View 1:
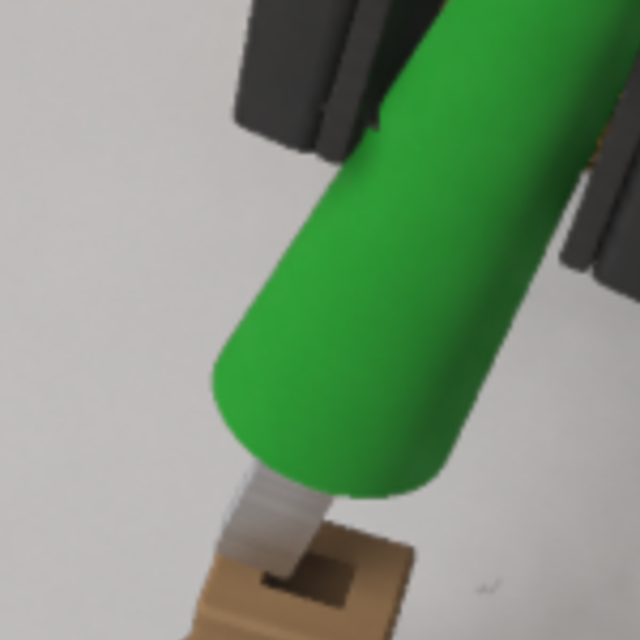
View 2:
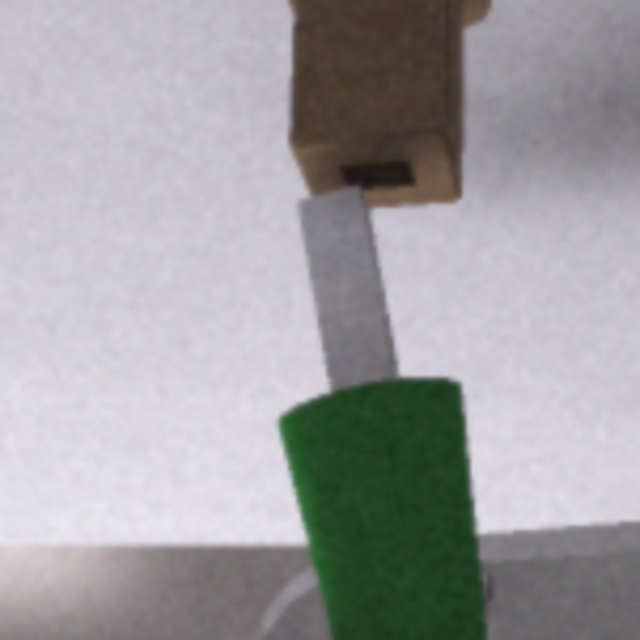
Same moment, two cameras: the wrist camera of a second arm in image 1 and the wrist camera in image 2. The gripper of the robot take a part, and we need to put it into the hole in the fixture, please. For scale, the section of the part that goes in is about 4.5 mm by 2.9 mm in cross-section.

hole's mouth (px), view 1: (308, 575)
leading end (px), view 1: (255, 545)
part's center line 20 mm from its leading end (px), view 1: (361, 356)
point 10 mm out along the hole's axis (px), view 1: (336, 460)
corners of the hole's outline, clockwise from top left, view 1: (274, 541), (357, 566), (343, 610), (258, 584)
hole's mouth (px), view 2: (378, 176)
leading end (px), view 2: (332, 200)
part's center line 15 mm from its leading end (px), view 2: (369, 404)
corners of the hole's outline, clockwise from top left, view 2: (338, 165), (409, 160), (416, 186), (348, 191)
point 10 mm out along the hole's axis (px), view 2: (375, 308)
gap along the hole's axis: 1 mm
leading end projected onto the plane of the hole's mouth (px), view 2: (333, 181)
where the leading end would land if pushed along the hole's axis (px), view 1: (252, 561)
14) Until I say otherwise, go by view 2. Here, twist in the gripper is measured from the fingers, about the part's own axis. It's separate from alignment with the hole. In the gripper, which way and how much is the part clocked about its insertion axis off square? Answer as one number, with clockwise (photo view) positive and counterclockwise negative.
-13°
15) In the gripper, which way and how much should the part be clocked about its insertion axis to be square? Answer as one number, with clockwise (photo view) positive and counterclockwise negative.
13°
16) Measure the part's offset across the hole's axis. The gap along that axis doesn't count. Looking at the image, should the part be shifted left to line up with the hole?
No
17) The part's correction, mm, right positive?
3 mm
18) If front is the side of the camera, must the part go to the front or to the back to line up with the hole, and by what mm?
To the front, 1 mm.
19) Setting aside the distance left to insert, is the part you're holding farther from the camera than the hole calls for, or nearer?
Farther
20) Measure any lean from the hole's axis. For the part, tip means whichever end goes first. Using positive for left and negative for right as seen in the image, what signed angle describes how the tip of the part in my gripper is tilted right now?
11°
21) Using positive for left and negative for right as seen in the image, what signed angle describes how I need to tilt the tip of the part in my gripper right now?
-11°
